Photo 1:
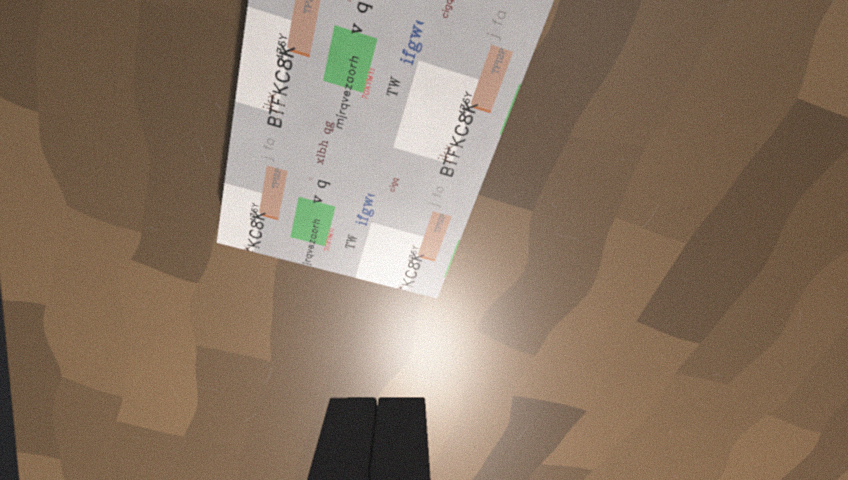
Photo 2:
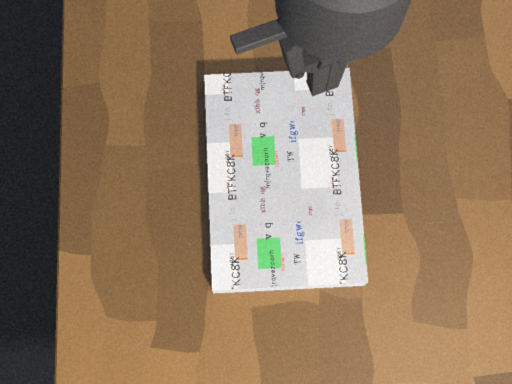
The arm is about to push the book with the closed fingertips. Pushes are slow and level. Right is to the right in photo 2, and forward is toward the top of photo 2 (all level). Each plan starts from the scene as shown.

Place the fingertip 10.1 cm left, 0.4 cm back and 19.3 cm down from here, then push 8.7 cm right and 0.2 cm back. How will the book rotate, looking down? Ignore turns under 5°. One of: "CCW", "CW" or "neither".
neither

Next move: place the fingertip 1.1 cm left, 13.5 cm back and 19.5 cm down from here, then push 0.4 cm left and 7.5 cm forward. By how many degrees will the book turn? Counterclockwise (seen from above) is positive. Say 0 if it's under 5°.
0

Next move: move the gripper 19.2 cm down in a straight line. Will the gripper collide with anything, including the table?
Yes.

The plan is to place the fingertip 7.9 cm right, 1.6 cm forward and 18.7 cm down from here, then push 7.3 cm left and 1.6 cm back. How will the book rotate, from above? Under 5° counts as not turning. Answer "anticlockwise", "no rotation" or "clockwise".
no rotation

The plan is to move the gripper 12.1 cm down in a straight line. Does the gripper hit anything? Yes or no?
No
